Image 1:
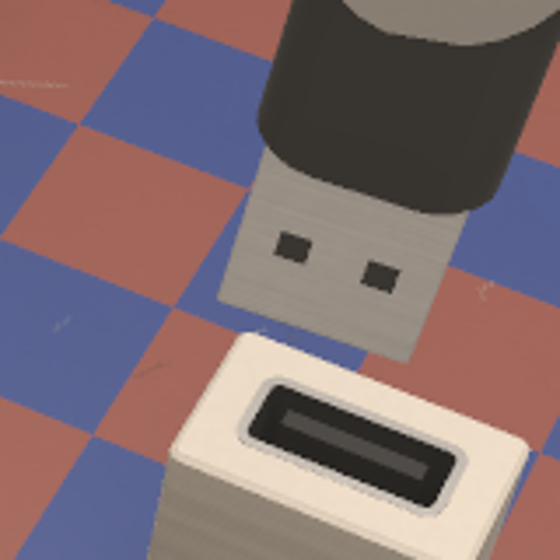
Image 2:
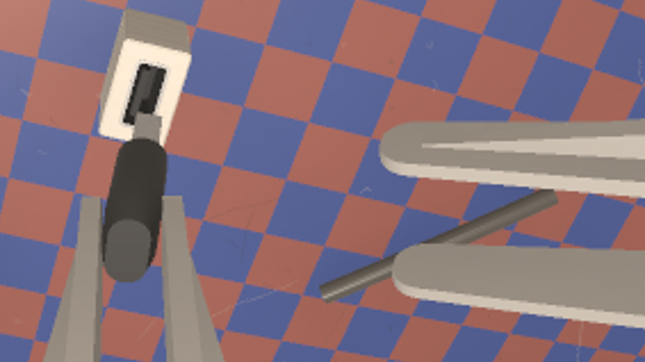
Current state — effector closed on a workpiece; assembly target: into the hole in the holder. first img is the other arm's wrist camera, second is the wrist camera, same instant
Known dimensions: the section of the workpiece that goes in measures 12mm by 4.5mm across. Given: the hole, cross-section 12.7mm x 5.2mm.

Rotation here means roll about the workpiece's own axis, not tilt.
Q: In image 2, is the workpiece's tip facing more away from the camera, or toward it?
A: Away
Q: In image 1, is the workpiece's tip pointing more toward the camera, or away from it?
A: Away
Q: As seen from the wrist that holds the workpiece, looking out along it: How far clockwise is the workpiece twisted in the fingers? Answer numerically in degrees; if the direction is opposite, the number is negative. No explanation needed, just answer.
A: 8
